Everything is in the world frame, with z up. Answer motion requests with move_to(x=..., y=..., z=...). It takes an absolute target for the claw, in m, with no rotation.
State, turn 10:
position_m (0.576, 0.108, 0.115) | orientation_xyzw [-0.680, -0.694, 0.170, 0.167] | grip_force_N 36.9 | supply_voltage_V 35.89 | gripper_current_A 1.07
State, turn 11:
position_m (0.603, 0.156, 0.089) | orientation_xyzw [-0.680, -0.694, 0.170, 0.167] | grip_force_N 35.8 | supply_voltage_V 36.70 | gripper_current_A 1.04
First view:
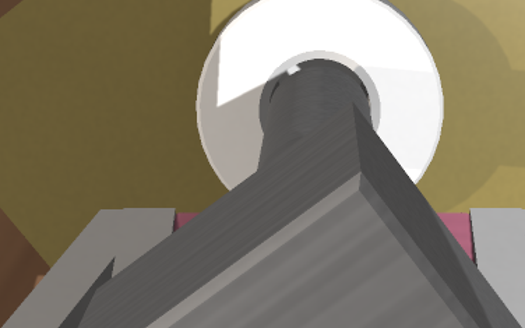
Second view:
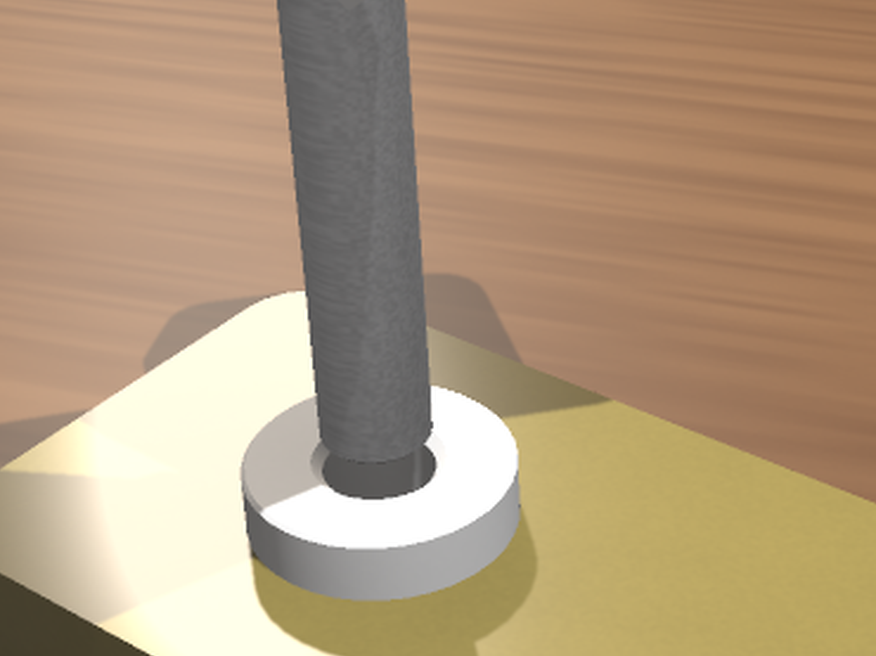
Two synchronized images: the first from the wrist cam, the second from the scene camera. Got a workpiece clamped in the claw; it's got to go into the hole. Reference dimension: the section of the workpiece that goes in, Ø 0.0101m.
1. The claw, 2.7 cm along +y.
move_to(x=0.603, y=0.183, z=0.089)
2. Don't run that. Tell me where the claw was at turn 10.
(0.576, 0.108, 0.115)
